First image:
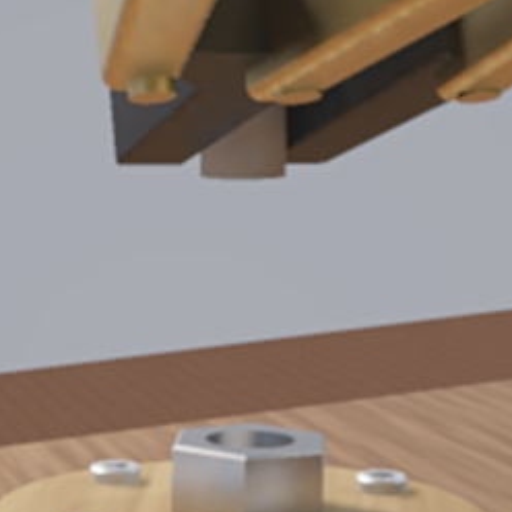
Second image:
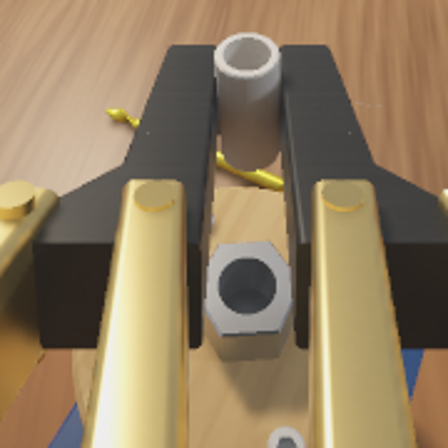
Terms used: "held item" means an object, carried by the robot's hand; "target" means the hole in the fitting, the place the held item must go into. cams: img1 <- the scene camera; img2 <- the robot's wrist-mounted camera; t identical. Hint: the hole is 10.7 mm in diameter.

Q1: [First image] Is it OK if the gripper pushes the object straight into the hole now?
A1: Not yet. Shift the object 2 mm right and 5 mm toward the camera. Then slide it straight in.
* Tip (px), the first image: [243, 176]
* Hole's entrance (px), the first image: [250, 439]
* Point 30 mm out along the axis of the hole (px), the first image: [256, 182]
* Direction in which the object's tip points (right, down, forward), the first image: [0.01, 0.98, 0.20]
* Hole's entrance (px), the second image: [247, 284]
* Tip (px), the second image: [250, 146]
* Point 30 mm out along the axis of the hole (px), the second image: [246, 174]
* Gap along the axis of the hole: 30 mm
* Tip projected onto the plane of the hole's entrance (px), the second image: [250, 257]
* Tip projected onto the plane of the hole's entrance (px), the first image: [237, 430]

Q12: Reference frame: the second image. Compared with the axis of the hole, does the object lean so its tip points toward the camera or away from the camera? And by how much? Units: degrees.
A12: 0 degrees
